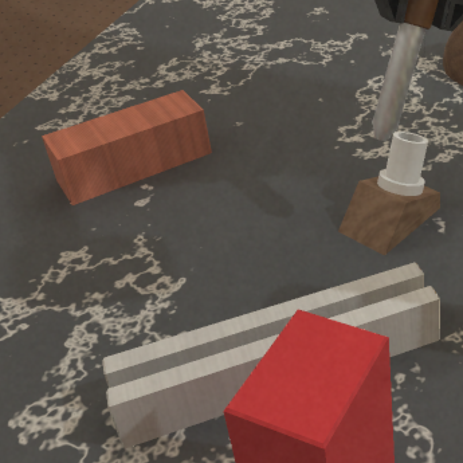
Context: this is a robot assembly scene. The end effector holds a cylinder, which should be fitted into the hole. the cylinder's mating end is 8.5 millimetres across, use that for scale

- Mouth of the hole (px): [410, 137]
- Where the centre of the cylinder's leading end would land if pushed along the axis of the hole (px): [379, 146]
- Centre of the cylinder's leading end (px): [380, 139]
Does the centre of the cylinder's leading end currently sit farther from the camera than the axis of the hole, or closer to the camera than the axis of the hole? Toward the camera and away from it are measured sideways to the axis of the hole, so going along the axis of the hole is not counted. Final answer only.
Closer
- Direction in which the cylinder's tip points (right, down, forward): [-0.27, 0.95, 0.14]
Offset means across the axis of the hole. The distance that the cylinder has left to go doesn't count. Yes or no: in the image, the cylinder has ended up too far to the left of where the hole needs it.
Yes
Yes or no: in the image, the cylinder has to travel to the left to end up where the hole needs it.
No
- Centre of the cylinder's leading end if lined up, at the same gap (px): [412, 131]
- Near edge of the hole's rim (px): [410, 141]
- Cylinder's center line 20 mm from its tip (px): [397, 80]
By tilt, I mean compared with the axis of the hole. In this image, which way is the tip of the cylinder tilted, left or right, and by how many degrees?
Left, 4 degrees
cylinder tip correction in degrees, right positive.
4
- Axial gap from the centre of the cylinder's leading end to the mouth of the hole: 2 mm
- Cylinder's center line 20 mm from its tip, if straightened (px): [392, 80]
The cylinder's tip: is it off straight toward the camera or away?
Toward, by 8°.
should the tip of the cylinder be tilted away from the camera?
yes
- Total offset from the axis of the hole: 21 mm
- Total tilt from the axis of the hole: 9°
